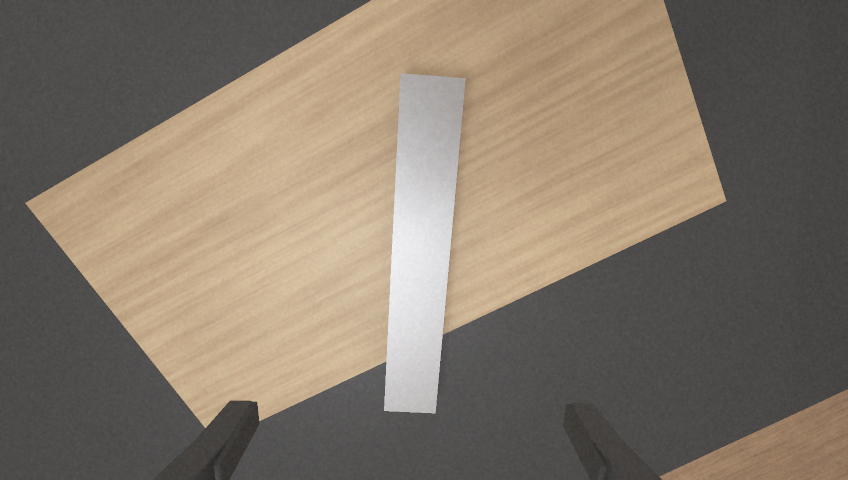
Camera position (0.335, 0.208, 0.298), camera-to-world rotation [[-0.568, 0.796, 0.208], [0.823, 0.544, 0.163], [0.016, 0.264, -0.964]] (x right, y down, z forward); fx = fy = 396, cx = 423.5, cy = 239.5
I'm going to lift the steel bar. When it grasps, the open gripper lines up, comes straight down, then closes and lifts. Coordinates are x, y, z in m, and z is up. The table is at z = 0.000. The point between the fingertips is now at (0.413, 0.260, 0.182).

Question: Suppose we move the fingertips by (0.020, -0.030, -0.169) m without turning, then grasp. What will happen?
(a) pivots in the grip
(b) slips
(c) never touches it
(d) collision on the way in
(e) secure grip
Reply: d
